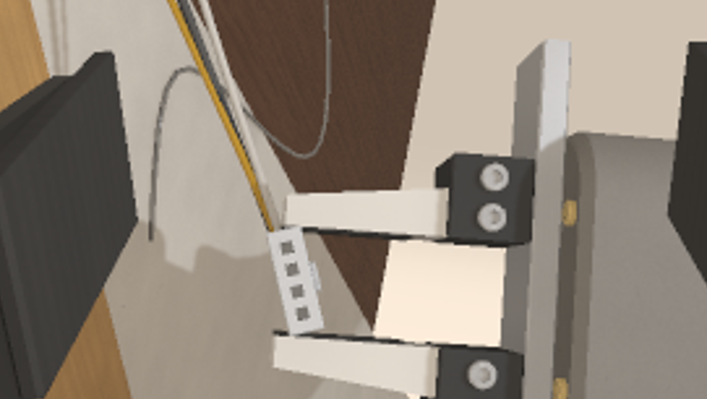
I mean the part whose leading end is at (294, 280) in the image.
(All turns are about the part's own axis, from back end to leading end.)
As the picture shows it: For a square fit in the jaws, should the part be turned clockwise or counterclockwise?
Clockwise

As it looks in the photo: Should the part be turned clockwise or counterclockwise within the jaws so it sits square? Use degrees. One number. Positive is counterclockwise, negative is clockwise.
-18

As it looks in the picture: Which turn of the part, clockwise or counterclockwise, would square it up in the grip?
Clockwise
